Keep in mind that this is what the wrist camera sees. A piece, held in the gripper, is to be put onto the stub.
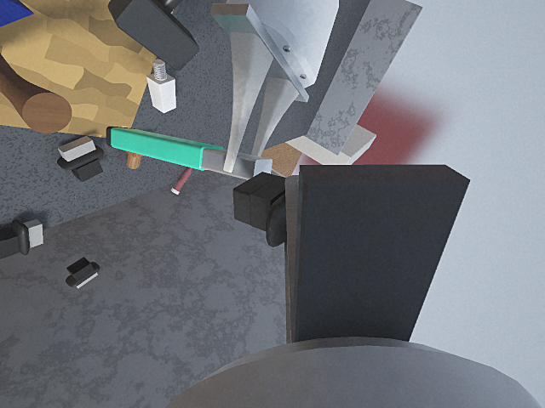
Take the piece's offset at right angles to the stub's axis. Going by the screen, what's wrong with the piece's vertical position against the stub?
It's low
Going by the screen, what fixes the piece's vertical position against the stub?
Bring it higher
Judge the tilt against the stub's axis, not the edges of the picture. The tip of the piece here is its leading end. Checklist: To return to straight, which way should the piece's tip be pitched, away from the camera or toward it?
The tip should be pitched 2° toward the camera.
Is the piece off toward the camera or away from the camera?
toward the camera
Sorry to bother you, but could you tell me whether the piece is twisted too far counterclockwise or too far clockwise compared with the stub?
Counterclockwise
